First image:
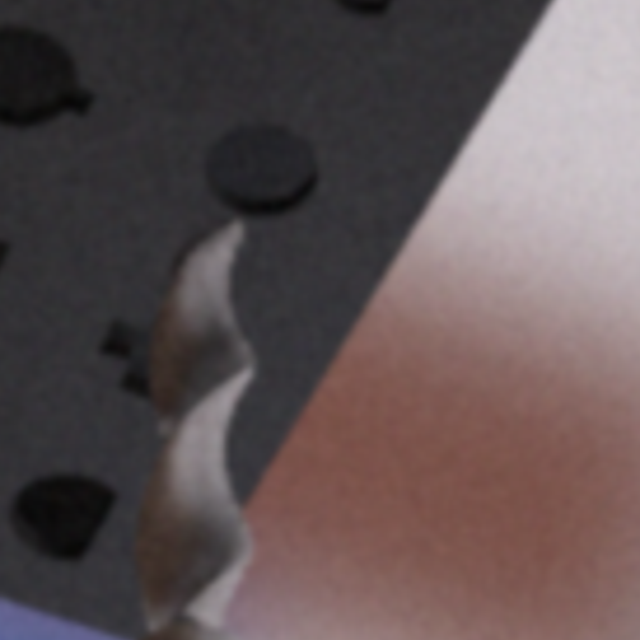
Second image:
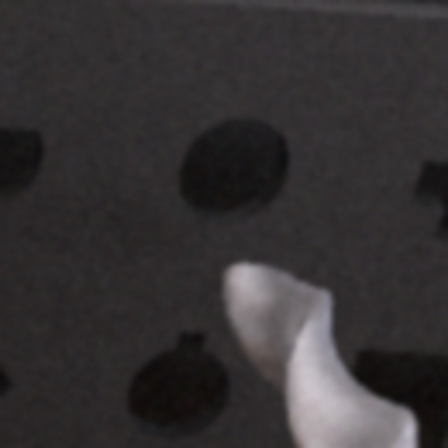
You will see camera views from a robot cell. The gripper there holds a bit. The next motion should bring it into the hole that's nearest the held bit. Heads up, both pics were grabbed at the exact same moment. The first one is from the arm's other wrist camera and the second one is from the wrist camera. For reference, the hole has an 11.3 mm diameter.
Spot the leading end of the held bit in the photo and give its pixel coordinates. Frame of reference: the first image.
(206, 251)

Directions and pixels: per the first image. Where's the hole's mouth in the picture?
(261, 171)

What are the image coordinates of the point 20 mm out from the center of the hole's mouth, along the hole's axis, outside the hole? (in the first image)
(259, 293)

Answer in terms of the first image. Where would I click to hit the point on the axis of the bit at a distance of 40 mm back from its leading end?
(194, 548)

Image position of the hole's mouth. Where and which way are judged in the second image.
(234, 171)

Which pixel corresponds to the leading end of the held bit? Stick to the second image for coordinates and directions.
(265, 288)

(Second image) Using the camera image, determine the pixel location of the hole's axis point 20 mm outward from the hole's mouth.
(289, 251)

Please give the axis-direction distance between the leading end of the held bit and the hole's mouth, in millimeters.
17 mm

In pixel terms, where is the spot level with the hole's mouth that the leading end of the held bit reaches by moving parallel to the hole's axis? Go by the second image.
(222, 221)

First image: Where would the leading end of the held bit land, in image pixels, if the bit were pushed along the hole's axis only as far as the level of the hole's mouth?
(211, 152)

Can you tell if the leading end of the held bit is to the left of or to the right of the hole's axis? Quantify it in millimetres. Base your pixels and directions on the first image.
Left, 5 mm

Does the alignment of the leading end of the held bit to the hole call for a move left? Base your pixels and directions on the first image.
No

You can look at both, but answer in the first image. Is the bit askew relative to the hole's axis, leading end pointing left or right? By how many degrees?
0°

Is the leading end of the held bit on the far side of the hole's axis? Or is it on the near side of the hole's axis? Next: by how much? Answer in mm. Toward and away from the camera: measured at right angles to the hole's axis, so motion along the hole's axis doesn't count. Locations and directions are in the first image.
Near side, 2 mm

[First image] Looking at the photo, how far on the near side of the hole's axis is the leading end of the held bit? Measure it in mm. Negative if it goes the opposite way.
2
